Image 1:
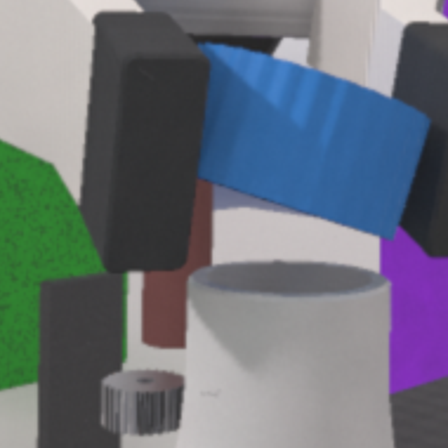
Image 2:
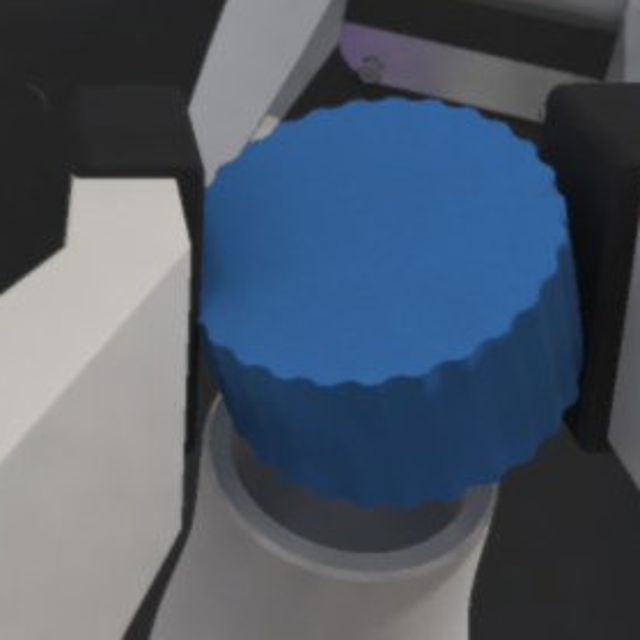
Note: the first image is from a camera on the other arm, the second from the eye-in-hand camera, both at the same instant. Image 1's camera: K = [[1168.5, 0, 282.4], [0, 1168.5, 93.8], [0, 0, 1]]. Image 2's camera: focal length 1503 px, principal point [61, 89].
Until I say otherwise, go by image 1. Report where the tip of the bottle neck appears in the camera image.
[289, 276]
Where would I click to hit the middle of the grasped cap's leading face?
[274, 202]
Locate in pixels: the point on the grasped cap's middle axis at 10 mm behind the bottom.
[299, 127]
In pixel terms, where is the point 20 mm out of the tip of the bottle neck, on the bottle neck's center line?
[292, 122]
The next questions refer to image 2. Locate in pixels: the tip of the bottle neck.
[349, 450]
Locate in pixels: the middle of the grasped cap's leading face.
[396, 352]
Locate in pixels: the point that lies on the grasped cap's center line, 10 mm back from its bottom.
[376, 276]
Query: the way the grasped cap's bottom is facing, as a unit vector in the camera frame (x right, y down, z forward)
[0.31, 0.73, 0.61]
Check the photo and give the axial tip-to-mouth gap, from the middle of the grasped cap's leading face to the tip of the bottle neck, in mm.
10.0 mm
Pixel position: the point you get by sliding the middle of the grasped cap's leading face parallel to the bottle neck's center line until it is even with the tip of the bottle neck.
[380, 426]
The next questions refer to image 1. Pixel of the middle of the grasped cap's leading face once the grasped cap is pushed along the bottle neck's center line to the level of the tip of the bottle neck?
[273, 281]
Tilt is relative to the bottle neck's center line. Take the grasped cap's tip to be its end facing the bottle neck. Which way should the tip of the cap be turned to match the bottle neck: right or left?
Right
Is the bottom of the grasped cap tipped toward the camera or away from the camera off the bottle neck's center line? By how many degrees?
Toward, 8°
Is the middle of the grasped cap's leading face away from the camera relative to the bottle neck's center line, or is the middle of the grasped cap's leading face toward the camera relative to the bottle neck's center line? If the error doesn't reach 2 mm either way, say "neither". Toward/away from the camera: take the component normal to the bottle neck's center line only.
Toward
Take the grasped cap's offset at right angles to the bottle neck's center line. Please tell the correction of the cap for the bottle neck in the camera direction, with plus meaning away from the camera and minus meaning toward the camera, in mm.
+3.6 mm
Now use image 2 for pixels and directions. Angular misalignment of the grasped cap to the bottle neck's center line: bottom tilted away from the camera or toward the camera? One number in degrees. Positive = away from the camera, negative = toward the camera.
7
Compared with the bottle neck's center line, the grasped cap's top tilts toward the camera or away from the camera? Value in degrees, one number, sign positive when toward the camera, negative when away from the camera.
7
